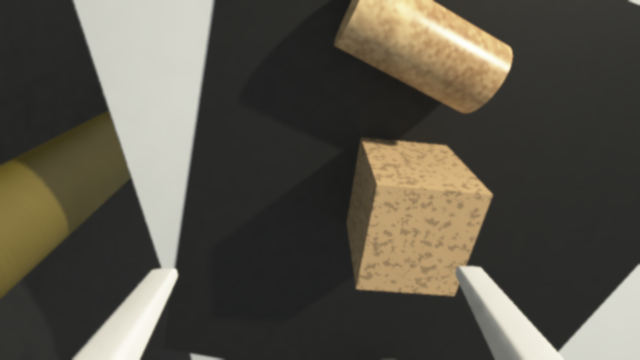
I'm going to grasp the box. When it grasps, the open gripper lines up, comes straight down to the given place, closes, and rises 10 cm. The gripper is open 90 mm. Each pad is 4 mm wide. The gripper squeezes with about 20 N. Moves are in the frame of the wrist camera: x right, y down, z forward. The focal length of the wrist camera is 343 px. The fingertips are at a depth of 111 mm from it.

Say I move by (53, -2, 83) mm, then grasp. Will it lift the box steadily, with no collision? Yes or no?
Yes

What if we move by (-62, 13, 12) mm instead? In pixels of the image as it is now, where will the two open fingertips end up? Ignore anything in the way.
(15, 300) and (268, 297)

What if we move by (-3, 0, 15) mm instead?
(185, 262) and (432, 260)

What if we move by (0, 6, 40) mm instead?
(215, 262) and (419, 260)

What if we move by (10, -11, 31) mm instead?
(232, 226) and (449, 225)
